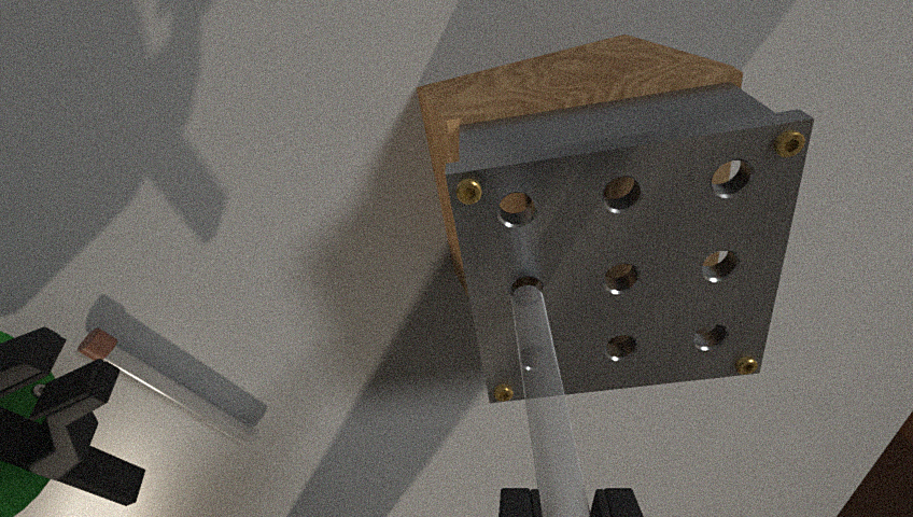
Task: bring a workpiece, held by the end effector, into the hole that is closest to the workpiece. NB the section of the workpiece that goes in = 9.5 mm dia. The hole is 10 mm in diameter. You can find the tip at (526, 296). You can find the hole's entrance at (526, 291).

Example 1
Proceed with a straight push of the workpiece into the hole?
Yes. It's lined up and straight, so push it straight in.
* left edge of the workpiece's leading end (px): (512, 299)
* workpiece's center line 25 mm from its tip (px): (537, 356)
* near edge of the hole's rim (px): (524, 278)
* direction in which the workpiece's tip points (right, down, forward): [0.00, -0.56, 0.83]
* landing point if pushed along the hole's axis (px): (525, 291)
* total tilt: 0°
